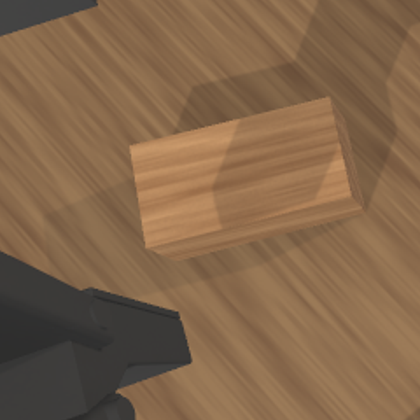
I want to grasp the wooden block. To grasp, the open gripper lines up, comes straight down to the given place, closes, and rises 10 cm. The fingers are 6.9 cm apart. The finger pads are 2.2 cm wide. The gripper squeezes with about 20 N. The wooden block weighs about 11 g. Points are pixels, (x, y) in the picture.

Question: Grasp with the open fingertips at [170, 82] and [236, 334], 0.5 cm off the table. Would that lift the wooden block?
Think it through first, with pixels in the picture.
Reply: Way in: clear.
The fingers overlap it by 0.9 cm from their tips.
Width at the pads: 2.5 cm
Once gripped, the pads press on it head-on.
Weight: about 11 g
Center of mass: [251, 180], 1.5 cm horizontally from the middle of where it's gripped
The pads can hold that.
Answer: Yes.
